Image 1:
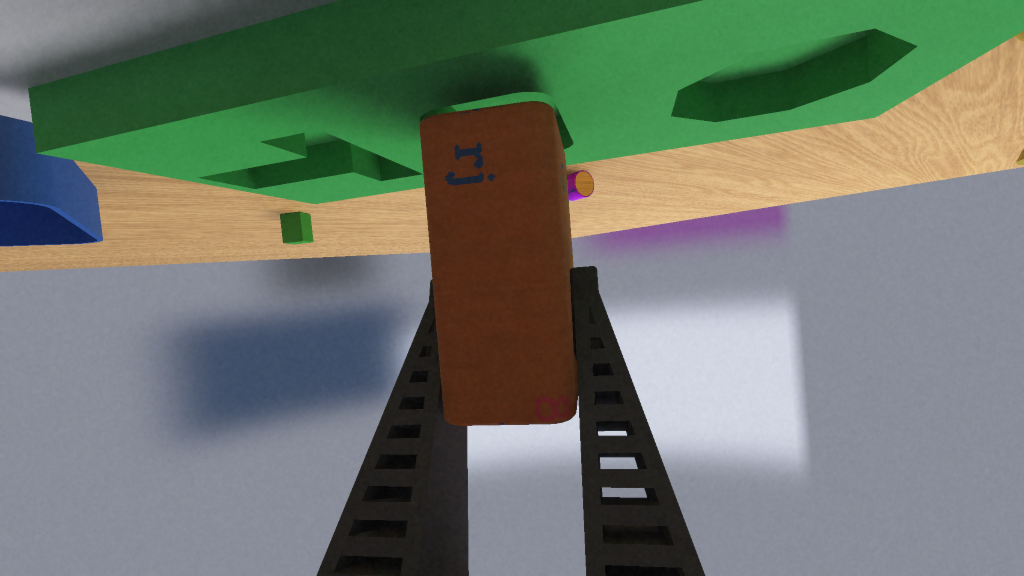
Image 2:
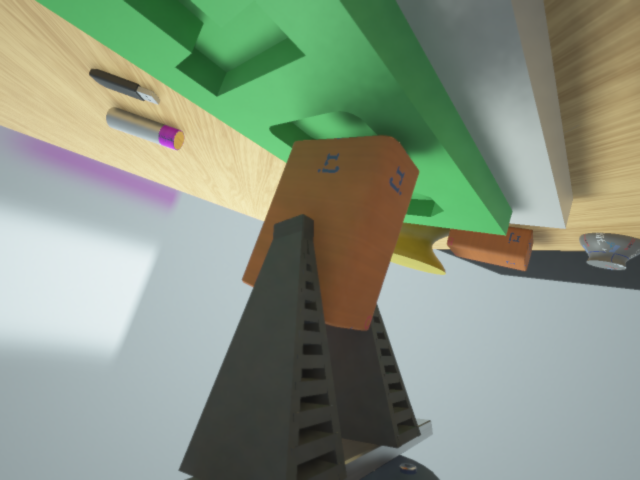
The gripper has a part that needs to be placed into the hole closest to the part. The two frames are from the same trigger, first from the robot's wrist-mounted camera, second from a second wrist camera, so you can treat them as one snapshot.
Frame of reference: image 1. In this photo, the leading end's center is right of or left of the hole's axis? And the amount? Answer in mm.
Left, 1.0 mm
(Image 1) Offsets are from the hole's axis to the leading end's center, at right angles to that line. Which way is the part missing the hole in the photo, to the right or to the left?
It's missing it to the left.
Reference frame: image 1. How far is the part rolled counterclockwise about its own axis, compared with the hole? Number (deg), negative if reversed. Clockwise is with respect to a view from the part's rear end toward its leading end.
-4.4
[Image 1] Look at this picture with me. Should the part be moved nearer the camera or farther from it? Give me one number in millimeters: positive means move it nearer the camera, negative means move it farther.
-16.8 mm
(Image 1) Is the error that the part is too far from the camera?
No
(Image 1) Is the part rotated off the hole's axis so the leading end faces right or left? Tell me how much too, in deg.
Right, 1.1°
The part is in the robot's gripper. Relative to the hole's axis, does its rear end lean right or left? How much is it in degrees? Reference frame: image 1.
Left, 1.1°
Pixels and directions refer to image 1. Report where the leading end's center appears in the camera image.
(503, 141)
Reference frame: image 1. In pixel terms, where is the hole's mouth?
(507, 134)
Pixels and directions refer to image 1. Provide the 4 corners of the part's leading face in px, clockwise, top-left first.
(415, 117), (547, 98), (563, 157), (476, 168)
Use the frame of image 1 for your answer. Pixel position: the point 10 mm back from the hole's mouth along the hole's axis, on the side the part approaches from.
(510, 169)
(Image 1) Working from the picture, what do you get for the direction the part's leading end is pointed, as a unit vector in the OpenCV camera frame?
[-0.08, -1.00, -0.04]
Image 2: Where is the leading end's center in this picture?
(353, 156)
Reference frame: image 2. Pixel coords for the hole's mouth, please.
(325, 141)
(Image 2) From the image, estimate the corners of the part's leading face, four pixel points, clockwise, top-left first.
(291, 141), (393, 134), (421, 173), (327, 170)
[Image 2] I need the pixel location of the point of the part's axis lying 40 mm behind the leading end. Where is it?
(320, 248)
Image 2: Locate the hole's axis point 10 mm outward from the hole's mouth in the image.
(318, 161)
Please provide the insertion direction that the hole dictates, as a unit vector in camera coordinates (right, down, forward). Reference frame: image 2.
[0.32, -0.94, 0.10]
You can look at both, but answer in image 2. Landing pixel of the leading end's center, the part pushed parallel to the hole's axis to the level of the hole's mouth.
(358, 141)
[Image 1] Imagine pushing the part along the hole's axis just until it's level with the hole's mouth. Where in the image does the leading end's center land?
(501, 114)
